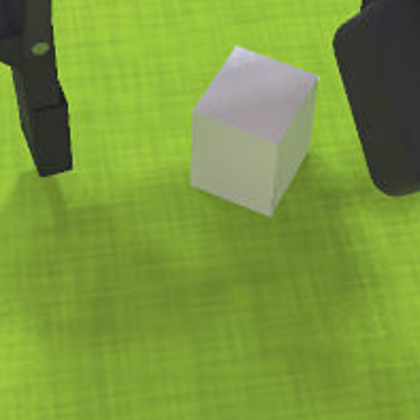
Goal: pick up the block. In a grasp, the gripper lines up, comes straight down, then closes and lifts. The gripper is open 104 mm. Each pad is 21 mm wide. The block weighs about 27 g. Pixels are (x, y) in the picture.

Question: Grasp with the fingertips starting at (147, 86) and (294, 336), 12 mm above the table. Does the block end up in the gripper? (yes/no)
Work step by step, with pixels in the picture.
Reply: Way in: clear.
The fingers overlap it by 23 mm from their tips.
They meet a corner or a slope.
That's too steep for friction to hold.
Answer: no
